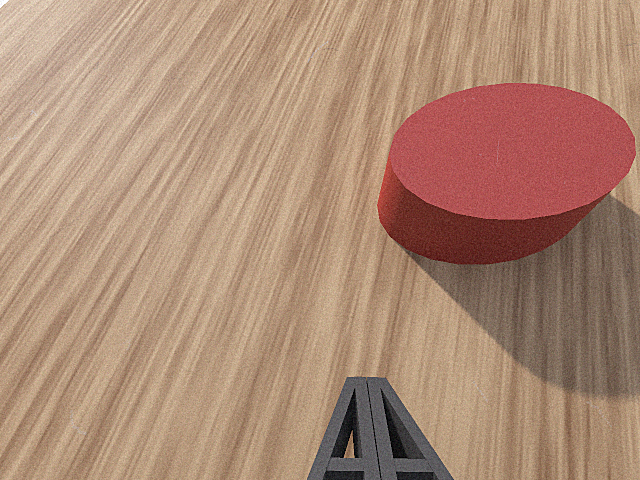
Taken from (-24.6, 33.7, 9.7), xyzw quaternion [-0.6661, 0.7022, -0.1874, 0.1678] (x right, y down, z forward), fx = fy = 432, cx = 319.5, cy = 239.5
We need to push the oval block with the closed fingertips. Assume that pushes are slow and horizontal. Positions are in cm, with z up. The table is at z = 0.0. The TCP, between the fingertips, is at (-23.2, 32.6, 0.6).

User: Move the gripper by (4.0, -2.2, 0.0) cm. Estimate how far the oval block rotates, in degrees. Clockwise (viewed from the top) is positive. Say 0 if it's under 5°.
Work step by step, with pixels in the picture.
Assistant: The push goes from (364, 398) to (436, 222).
In the picture, it goes mostly up.
The center of mass is at (496, 173). Projected to the push's height, it's at (490, 184).
The push's line passes left of the center of mass.
Pushing up, left of the center of mass, turns it clockwise.
Answer: 7

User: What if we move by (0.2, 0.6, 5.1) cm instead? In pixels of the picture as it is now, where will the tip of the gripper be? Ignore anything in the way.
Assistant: (357, 290)

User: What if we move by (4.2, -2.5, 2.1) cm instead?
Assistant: (474, 163)
